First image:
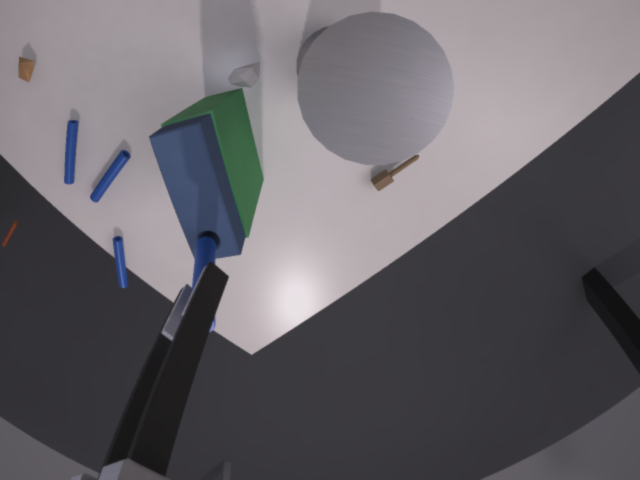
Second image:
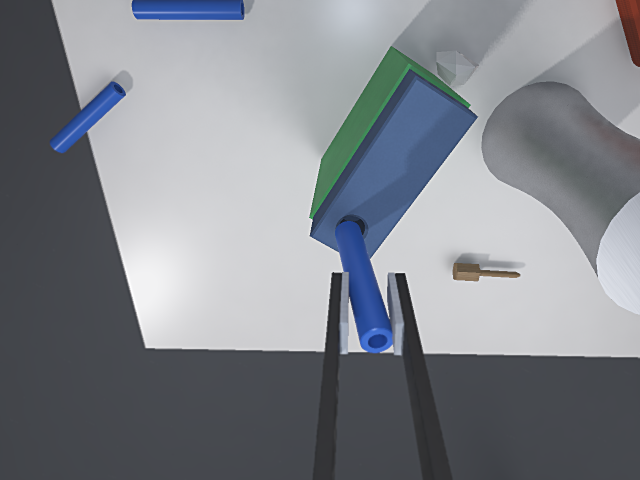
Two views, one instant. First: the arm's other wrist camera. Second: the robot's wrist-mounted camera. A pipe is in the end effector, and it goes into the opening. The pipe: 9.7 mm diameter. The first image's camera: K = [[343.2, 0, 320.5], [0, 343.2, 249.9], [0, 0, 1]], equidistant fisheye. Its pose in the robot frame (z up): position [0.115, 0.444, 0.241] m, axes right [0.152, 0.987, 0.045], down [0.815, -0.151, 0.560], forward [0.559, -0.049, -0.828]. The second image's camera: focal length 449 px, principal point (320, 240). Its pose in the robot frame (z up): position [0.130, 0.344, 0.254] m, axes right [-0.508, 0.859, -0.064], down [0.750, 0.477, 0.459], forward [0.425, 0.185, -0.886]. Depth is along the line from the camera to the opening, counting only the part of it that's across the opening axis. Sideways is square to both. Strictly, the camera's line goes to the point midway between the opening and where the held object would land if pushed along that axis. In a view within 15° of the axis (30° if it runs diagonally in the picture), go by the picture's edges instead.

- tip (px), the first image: (206, 245)
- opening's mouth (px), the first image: (209, 240)
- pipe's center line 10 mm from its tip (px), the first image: (205, 256)
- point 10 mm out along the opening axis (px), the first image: (204, 252)
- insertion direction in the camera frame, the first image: [-0.04, -0.56, 0.83]
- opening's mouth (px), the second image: (351, 229)
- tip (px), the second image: (347, 232)
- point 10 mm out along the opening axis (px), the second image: (351, 241)
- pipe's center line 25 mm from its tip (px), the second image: (359, 273)
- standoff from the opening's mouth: 2.3 mm
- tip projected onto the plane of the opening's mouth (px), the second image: (347, 229)
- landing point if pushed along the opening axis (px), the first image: (207, 242)
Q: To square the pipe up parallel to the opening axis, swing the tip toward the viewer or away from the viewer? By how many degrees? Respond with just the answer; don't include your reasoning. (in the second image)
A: away, 7°
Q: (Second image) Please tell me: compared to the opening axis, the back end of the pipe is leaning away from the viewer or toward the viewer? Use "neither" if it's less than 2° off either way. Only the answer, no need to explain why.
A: away
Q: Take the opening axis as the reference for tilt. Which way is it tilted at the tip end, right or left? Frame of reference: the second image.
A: left
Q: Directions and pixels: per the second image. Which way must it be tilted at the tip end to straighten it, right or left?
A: right
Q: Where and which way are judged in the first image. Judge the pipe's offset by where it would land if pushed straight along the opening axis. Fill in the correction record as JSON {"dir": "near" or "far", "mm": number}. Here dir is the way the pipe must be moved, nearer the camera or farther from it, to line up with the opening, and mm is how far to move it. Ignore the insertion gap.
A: {"dir": "near", "mm": 1.5}
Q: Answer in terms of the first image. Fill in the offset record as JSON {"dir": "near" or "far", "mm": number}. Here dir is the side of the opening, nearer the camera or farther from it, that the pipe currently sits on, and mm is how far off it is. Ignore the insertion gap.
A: {"dir": "far", "mm": 1.5}
